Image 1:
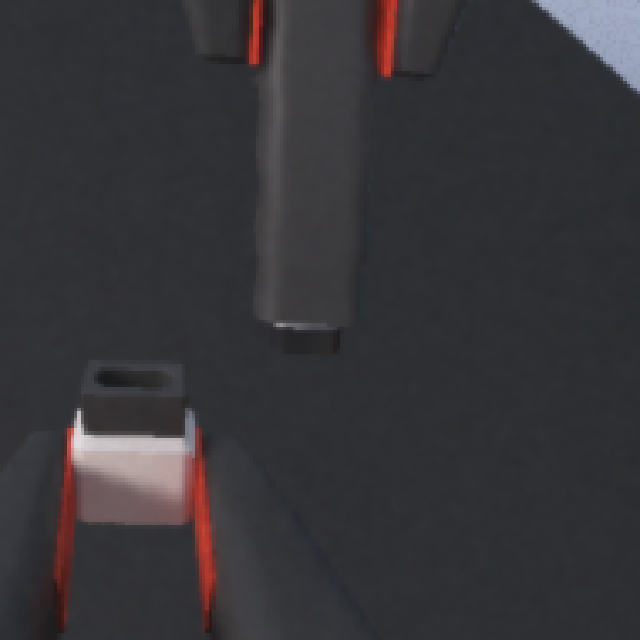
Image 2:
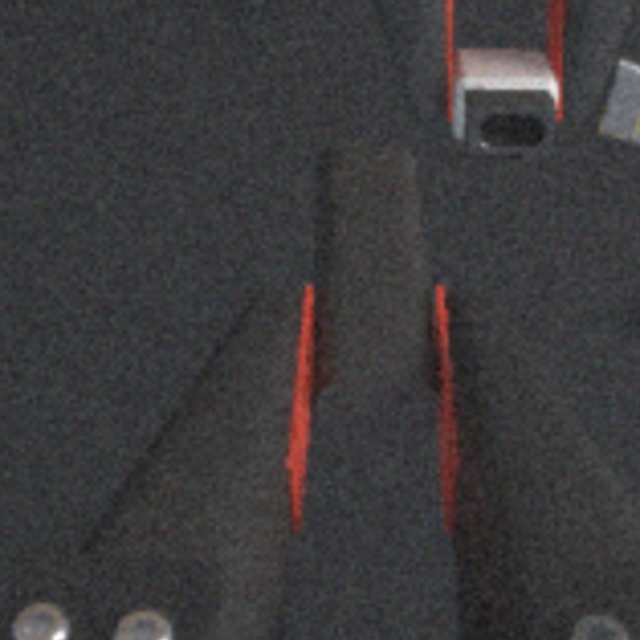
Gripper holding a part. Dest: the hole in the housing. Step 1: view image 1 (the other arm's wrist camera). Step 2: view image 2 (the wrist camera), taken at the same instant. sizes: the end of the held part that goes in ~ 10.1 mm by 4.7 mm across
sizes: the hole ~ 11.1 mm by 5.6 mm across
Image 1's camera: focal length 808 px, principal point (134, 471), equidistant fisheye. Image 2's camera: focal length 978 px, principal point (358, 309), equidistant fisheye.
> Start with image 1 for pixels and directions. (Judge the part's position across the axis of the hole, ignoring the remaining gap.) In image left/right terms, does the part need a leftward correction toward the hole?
Yes
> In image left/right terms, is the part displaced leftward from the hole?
No
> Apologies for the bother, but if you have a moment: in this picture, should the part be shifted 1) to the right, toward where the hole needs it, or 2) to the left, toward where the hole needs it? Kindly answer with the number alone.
2
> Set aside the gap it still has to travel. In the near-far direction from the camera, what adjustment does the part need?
Move it nearer the camera.
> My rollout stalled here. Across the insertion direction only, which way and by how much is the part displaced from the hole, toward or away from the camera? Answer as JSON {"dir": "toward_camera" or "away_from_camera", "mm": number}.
{"dir": "away_from_camera", "mm": 4.9}
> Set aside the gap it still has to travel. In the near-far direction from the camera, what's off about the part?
It's too far from the camera.
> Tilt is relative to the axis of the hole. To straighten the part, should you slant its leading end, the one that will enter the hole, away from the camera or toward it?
away
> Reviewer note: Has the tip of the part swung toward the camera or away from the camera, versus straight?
The tip has swung 4.7° toward the camera.
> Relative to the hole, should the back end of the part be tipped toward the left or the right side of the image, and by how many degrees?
Toward the right side, 2.5 degrees
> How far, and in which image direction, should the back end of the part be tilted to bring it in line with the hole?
2.5° to the right
